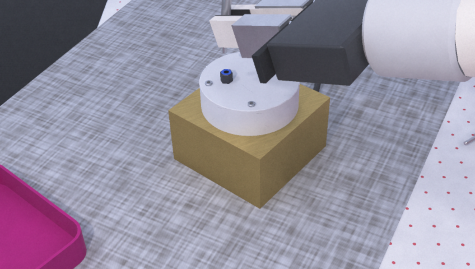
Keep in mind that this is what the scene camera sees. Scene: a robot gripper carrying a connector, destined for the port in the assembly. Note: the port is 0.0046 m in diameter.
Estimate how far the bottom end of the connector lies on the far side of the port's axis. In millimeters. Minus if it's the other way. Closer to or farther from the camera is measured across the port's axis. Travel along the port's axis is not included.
1
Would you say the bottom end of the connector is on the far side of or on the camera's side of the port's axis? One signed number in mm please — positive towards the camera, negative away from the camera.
-1
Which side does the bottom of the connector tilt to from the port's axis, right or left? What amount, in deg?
Left, 4 degrees
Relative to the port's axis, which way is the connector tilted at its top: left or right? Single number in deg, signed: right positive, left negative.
4
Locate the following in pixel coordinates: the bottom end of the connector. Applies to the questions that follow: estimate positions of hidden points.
[224, 52]
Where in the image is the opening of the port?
[226, 71]
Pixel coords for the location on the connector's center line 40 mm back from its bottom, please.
[226, 10]
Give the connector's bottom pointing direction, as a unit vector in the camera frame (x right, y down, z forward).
[-0.05, 0.76, 0.65]
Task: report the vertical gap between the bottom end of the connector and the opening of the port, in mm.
19 mm
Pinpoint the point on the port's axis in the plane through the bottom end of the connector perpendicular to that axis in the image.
[225, 53]
